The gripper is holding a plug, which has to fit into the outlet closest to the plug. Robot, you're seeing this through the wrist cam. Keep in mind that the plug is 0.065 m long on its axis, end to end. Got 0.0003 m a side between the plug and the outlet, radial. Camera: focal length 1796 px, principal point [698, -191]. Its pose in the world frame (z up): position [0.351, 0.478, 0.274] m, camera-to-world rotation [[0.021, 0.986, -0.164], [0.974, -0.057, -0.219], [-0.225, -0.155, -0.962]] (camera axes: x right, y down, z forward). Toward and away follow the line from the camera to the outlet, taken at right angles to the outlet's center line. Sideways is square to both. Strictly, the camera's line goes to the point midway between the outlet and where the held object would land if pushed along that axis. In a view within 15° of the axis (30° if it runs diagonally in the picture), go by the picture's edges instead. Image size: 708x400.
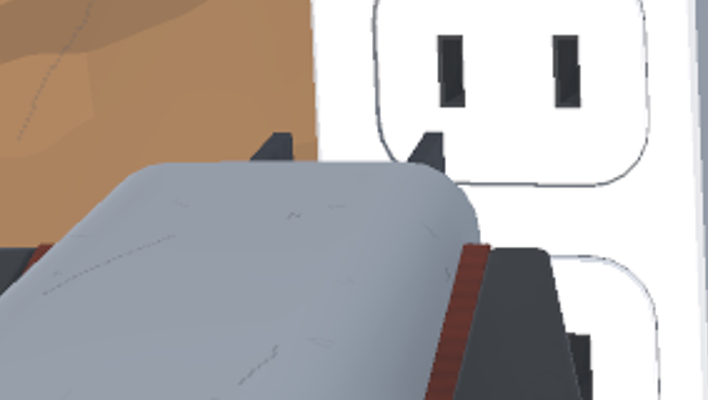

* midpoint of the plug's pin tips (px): [361, 166]
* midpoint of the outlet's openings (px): [508, 71]
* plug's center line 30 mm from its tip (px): [249, 324]
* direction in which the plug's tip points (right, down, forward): [0.06, -0.15, 0.99]
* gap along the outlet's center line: 39.1 mm
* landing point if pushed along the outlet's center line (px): [513, 76]
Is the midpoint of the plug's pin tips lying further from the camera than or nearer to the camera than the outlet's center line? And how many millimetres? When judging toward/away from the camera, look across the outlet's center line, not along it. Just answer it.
nearer, 0.2 mm
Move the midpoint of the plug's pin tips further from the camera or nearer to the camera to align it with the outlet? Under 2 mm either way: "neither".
neither
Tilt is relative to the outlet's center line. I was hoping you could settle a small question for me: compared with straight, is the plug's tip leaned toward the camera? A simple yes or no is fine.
No
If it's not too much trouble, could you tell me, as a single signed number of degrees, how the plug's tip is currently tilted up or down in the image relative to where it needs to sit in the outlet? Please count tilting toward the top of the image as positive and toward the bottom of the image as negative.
+10°
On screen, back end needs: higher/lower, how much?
Higher, 10°
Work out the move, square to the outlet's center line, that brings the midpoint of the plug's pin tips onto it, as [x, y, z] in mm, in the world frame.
[-0.5, -0.5, 0.1]
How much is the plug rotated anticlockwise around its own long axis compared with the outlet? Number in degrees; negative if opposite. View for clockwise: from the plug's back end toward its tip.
-2
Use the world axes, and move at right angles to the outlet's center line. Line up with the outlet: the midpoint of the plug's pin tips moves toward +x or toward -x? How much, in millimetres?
-x, 0.5 mm
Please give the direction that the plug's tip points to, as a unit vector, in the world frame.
[-0.31, -0.14, -0.94]
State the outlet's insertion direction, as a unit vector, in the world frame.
[-0.20, 0.01, -0.98]
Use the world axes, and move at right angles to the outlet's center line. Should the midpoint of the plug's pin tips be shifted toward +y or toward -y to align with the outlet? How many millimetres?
-y, 0.5 mm
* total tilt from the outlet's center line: 11 deg
